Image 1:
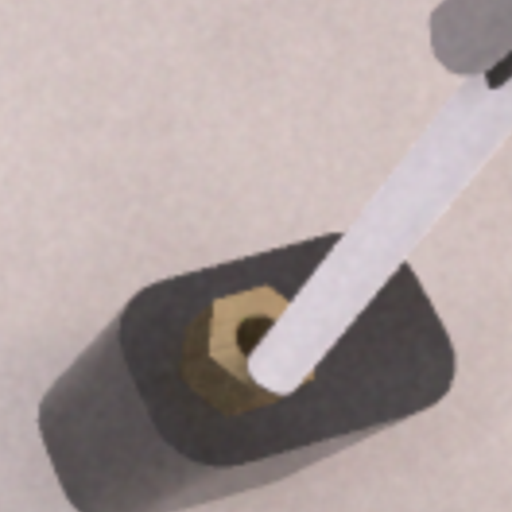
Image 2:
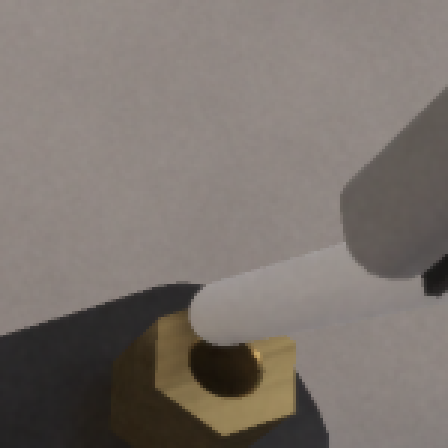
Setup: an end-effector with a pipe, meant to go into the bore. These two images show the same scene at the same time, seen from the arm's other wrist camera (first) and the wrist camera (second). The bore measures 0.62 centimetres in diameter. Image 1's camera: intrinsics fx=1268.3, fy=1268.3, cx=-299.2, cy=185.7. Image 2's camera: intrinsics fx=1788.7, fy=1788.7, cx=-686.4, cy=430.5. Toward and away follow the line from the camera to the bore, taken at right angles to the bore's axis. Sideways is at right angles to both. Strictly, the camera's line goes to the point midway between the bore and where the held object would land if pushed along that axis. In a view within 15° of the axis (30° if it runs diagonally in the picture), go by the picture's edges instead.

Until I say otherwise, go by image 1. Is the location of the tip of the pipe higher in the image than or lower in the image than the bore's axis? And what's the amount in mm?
4.5 mm lower
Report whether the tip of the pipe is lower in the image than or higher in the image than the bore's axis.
Lower
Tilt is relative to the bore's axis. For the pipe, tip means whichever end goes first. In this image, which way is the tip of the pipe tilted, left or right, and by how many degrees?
Left, 8.8 degrees
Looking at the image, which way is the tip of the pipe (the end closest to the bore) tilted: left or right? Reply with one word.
left
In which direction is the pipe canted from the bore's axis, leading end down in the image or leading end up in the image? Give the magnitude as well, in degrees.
19.4° down
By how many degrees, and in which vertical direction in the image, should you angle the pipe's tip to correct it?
19.4° up
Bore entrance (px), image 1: (262, 339)
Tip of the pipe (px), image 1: (272, 371)
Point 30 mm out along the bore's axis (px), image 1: (382, 248)
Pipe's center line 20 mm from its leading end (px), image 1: (360, 263)
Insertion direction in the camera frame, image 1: [0.01, 0.41, 0.91]
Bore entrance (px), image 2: (225, 364)
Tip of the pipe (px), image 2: (224, 313)
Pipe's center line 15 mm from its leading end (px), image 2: (287, 297)
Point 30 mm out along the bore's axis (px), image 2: (408, 207)
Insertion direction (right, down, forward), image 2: [0.01, 0.36, 0.93]
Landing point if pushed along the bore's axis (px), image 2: (217, 320)
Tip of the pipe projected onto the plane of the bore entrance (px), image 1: (267, 375)
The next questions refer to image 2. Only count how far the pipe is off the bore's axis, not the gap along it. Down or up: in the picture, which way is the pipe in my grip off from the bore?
up
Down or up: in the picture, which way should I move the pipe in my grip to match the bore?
down
